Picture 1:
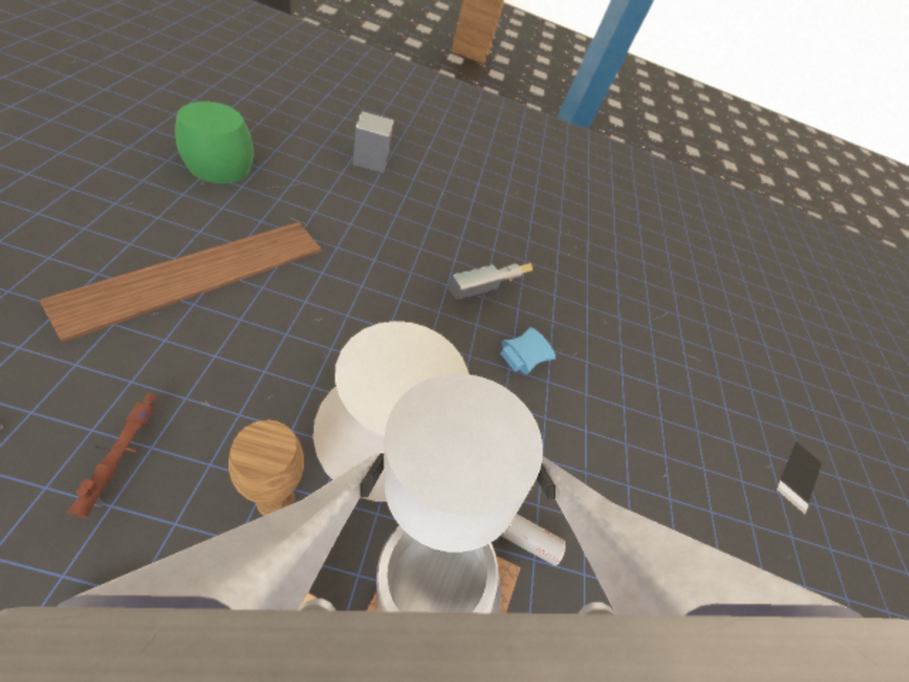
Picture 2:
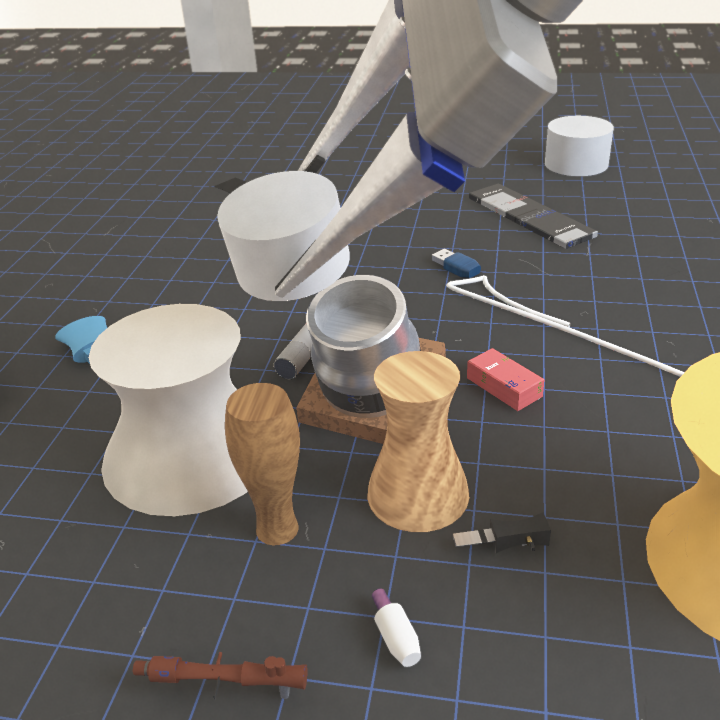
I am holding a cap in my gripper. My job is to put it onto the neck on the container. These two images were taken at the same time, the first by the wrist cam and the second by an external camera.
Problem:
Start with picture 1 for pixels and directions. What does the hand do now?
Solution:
Tilt the cap's tail end 7 degrees to the left, pivoting on its leading end. Move the cap 7.5 mm to the left and 22.4 mm toward the viewer. Then slide it straight on.
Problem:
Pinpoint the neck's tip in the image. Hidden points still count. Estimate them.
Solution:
(437, 569)
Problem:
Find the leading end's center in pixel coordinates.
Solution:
(453, 479)
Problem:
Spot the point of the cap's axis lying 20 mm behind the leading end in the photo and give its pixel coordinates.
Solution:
(460, 453)
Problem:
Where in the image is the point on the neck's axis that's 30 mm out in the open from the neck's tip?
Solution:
(434, 542)
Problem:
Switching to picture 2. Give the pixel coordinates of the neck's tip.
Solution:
(355, 309)
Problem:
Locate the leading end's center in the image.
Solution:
(293, 264)
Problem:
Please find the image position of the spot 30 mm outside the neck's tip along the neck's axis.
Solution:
(343, 263)
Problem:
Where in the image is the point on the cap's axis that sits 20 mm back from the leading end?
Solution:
(283, 227)
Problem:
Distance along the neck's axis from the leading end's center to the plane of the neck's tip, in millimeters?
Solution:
28.0 mm
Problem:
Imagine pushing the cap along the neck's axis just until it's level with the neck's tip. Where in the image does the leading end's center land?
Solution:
(306, 307)
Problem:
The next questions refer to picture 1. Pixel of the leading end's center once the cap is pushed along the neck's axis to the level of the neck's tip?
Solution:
(453, 510)
